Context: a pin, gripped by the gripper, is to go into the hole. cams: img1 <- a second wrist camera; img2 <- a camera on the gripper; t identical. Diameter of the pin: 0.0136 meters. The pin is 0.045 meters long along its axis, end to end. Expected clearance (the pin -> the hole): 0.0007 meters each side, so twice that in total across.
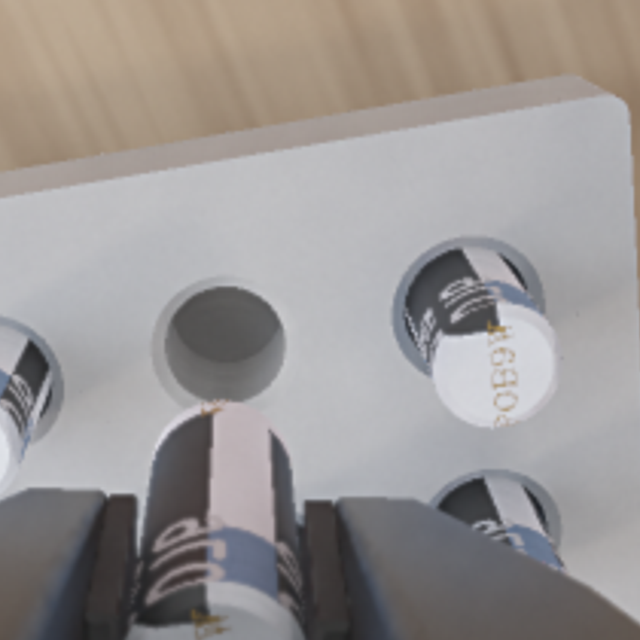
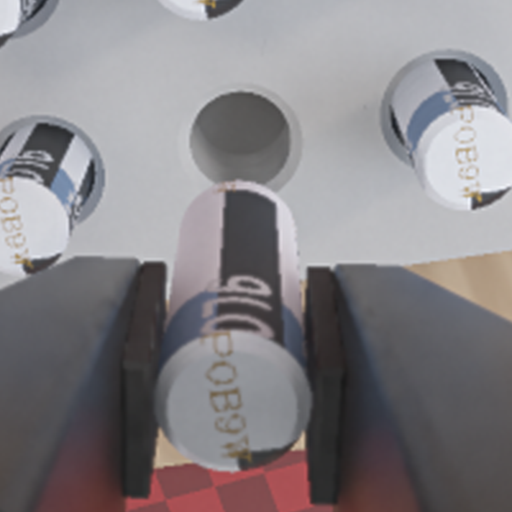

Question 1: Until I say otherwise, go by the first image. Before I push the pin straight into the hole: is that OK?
Yes. It's lined up and straight, so slide it straight in.
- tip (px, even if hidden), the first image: (221, 463)
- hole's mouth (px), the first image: (225, 349)
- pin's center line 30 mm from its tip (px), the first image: (217, 589)
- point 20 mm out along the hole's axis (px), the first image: (223, 399)
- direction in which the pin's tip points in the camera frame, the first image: [0.05, -0.41, 0.91]
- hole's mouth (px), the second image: (240, 144)
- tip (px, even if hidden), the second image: (237, 233)
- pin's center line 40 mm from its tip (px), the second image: (233, 385)
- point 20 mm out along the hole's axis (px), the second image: (239, 186)
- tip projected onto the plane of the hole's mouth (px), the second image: (240, 141)
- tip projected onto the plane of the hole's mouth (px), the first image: (225, 353)
